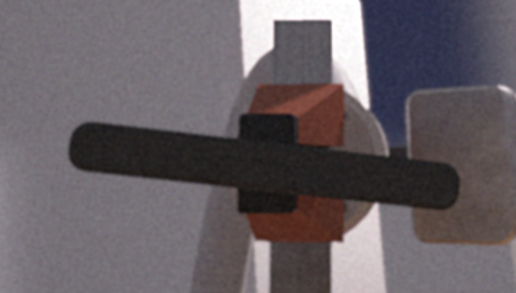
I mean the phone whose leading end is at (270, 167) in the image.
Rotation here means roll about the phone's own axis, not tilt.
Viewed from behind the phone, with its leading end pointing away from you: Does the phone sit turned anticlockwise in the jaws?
Yes
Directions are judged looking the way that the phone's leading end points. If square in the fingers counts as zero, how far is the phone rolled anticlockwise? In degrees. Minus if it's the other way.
7
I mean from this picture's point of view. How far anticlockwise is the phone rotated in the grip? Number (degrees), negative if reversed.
-7
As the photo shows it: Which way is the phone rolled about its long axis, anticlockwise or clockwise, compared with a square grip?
Clockwise
